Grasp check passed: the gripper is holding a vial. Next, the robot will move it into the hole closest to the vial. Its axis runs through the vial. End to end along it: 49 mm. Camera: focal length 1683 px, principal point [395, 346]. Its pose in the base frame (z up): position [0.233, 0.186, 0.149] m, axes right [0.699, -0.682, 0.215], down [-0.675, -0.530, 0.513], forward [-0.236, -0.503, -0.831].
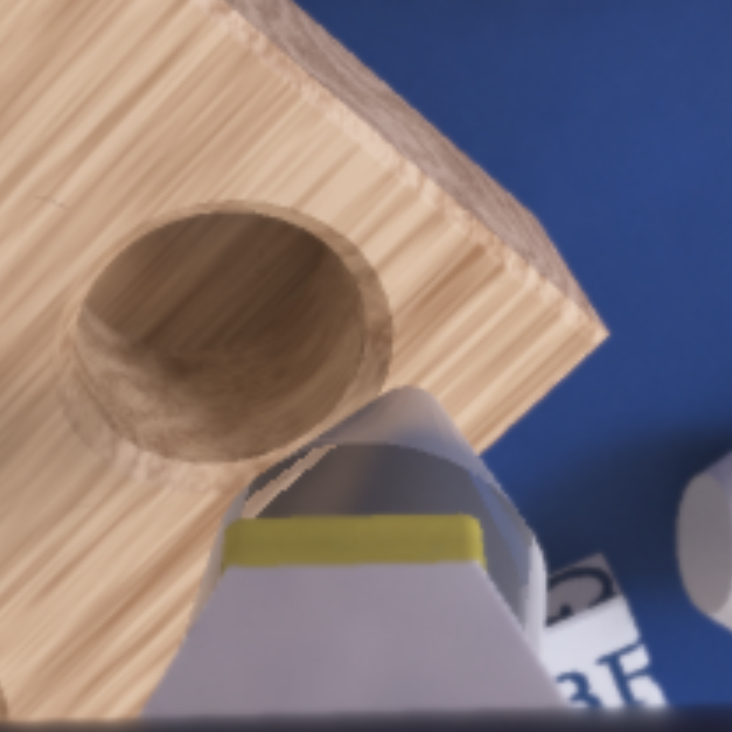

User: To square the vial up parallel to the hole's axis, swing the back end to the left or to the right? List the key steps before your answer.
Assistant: Leading end at [409, 416]
10 mm back along its center line: [395, 487]
If it were straight, that would be at [437, 487]
The difference has a component of 39.8 px to the left
At about 12.95 px/mm, that's 39.8 / 12.95 = 3.1 mm
Its back end leans asin(3.1 / 10) = 18° that way, so its leading end points to the right
Final answer: right
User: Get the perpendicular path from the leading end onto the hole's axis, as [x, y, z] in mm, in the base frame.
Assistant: [-9.1, 10.1, 0.0]
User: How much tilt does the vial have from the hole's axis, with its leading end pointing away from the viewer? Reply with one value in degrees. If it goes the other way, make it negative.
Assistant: 5
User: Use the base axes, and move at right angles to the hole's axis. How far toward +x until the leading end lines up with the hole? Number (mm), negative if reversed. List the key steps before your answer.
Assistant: Move to the right ≈ -13.0 mm, along [0.86, -0.51, 0.00]
Move away from the viewer ≈ -4.1 mm, along [-0.51, -0.86, 0.00]
x: -13.0 × 0.86 + -4.1 × -0.51 = -9.1 mm
Final answer: -9.1
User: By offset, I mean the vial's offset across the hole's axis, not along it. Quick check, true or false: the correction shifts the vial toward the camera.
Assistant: True
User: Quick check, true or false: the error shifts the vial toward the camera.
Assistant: False
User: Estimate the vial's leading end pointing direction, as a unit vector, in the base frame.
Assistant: [0.22, -0.23, -0.95]
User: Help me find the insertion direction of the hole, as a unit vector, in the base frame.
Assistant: [0.00, 0.00, -1.00]
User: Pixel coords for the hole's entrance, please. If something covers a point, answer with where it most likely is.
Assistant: [225, 354]
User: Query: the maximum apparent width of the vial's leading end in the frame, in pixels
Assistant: 73 px
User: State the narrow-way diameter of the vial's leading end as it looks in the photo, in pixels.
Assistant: 60 px
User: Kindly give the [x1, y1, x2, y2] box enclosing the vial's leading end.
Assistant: [373, 386, 445, 446]
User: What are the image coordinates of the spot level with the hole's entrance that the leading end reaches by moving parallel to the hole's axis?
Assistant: [380, 345]
